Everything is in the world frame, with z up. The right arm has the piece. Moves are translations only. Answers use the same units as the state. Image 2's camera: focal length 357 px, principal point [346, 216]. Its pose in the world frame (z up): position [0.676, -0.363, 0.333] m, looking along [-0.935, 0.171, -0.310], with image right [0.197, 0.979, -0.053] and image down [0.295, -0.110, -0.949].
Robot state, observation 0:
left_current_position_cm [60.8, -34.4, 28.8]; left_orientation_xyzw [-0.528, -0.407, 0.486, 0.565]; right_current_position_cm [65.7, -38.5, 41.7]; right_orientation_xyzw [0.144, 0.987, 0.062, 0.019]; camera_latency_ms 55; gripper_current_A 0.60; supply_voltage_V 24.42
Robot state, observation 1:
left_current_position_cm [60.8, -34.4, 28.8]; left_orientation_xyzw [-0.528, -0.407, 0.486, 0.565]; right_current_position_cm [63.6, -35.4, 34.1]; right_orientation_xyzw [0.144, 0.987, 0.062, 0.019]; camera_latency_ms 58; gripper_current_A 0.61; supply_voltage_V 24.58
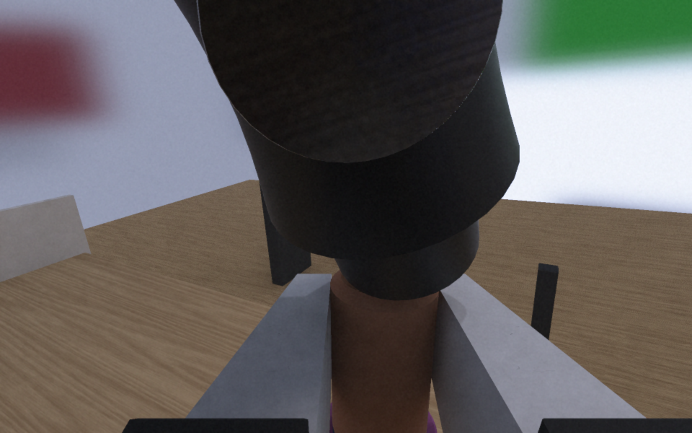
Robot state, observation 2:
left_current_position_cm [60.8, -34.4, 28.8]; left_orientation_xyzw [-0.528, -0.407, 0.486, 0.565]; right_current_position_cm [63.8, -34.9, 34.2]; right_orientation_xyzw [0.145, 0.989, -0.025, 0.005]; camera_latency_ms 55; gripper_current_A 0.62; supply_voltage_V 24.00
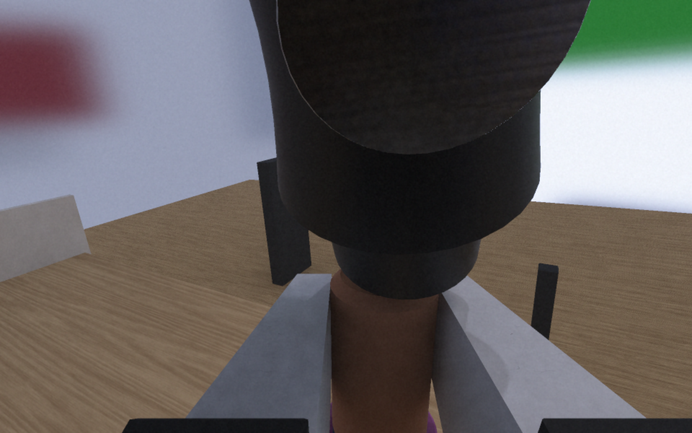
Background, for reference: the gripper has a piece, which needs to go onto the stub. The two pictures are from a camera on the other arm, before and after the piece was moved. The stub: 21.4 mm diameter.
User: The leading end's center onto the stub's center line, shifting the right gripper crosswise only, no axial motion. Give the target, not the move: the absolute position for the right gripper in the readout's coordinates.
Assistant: [63.7, -35.2, 34.2]

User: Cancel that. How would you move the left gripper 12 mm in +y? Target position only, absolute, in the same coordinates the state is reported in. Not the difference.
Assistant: [60.8, -33.2, 28.8]

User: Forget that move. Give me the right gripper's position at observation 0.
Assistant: [65.7, -38.5, 41.7]

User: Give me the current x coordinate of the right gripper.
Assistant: 63.8 cm
